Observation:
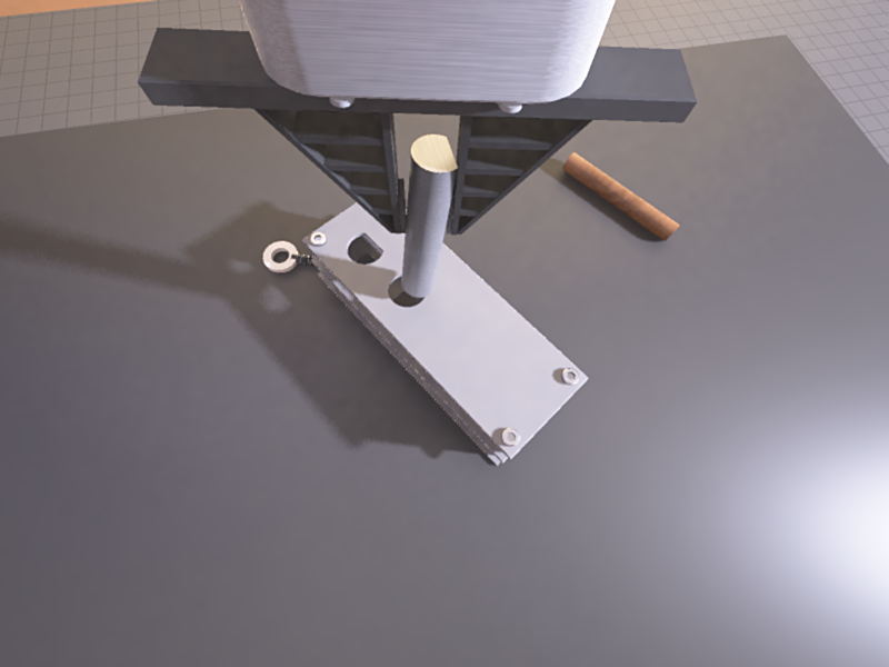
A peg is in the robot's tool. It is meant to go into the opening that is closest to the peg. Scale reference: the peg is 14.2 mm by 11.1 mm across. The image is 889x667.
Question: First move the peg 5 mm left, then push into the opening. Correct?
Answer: No. Swing the peg's upper end 5 degrees left and 4 degrees toward the camera, pivoting on its tip. Turn it 29 degrees counterclockwise, as seen from its upper end. Then make that move, and slide it straight in.
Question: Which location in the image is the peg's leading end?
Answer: (419, 282)
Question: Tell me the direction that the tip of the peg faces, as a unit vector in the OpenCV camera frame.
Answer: [-0.14, 0.43, 0.89]
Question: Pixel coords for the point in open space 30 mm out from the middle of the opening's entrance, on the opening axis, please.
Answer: (403, 249)
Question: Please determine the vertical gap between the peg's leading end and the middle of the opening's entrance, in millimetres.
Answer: 6 mm
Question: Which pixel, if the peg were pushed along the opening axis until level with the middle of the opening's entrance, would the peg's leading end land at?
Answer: (419, 289)
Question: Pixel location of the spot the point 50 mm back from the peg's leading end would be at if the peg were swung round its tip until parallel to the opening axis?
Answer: (416, 198)
